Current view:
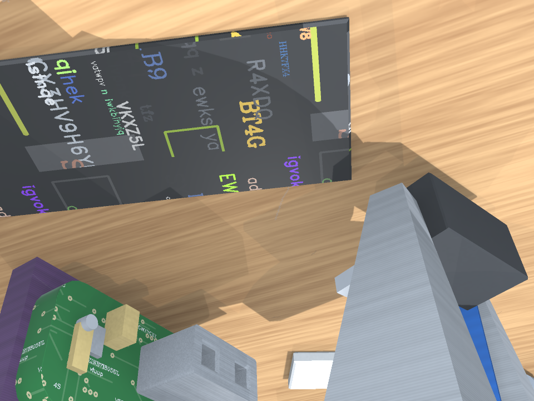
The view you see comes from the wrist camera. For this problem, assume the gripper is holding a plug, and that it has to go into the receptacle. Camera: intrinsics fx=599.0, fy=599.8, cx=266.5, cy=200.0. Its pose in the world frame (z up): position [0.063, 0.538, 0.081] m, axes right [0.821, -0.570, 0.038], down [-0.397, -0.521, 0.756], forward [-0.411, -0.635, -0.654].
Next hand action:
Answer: Tilt the plug's back end 9° toward the bottom of the picture and 12° away from the viewer, pivoting on its tip. Shift the plug 3.8 mm toward the bottom of the picture and 2.5 mm toward the viewer. Then push it straight in.
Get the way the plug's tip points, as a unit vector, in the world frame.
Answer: [-0.97, -0.25, 0.02]
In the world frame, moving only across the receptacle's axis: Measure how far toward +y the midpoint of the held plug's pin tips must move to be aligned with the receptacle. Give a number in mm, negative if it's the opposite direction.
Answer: 0.1
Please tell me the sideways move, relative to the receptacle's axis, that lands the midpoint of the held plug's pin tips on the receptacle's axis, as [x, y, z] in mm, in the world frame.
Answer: [0.0, 0.1, 4.5]
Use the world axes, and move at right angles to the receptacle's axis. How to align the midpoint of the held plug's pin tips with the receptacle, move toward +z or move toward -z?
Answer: +z
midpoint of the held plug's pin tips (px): (361, 297)
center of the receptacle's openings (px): (227, 365)
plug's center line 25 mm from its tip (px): (460, 238)
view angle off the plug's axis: 59°
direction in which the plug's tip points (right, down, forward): [-0.65, 0.53, 0.55]
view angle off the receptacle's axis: 56°
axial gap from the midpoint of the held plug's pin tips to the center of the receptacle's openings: 35.5 mm
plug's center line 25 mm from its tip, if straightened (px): (476, 254)
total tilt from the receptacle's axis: 15°
